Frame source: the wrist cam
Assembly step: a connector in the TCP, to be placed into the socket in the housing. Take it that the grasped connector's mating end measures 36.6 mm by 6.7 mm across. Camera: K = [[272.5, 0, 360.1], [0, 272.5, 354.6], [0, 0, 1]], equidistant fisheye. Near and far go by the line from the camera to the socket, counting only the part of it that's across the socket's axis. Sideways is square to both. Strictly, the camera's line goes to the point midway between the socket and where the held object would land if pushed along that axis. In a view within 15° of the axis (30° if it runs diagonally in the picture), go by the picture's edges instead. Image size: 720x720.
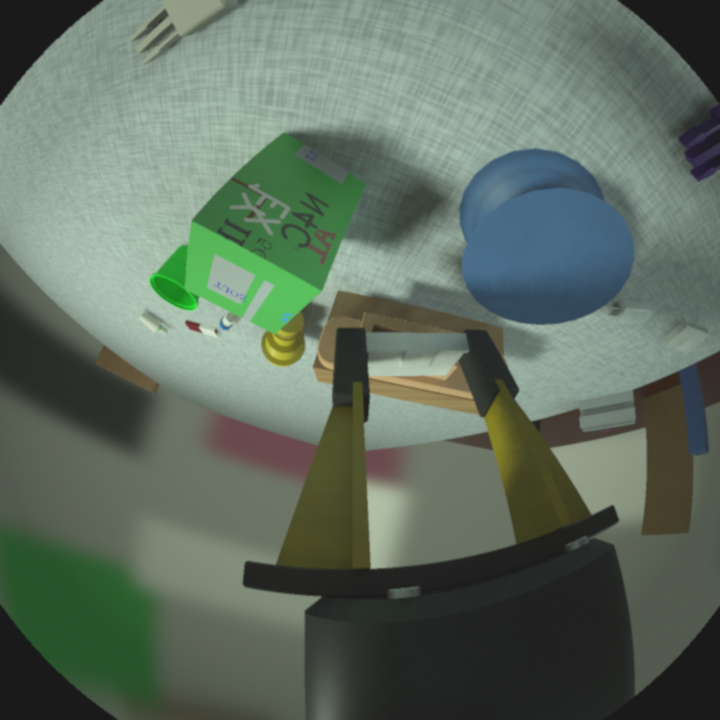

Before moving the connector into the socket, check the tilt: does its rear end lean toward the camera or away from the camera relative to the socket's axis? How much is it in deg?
Away, 1°
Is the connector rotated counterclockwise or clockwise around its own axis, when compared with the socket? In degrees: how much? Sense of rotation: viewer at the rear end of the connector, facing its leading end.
Counterclockwise, 13°
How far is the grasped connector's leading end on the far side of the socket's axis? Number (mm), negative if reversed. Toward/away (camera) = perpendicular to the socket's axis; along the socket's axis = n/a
-16.2
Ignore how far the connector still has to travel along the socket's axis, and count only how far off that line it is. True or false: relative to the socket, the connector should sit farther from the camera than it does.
True
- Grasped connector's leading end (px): (406, 369)
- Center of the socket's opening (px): (410, 338)
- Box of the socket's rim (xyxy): [370, 323, 448, 353]
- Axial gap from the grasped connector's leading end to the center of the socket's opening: 1.6 mm
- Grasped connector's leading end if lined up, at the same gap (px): (411, 336)
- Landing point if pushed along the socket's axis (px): (405, 370)
